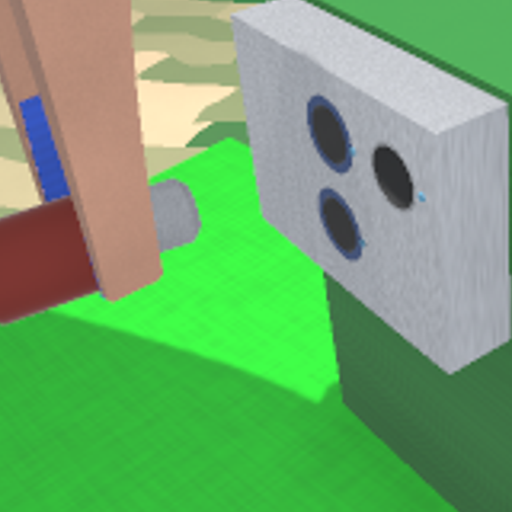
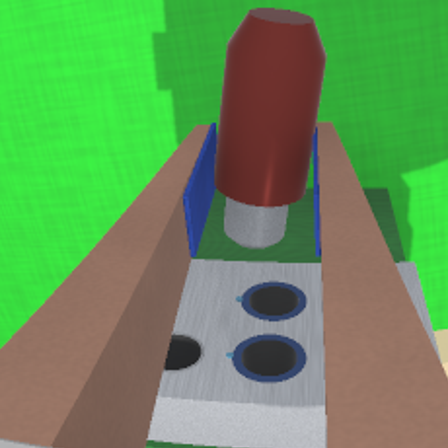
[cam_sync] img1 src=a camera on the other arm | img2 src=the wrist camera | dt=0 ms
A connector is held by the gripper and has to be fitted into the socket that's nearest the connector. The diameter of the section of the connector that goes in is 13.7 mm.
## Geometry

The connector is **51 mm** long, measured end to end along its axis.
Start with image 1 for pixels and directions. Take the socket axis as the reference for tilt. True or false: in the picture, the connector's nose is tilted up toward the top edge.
False

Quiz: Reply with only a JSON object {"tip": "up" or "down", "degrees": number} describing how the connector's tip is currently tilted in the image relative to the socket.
{"tip": "down", "degrees": 4}

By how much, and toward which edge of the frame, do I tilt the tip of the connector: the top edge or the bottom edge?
4° toward the top edge

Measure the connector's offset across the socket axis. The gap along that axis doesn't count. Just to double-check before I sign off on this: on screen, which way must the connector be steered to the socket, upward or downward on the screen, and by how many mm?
Upward, 3 mm

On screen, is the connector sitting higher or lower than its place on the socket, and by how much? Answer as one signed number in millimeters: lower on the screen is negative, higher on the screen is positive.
-3 mm

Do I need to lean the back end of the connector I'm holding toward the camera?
Yes.

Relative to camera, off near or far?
Near
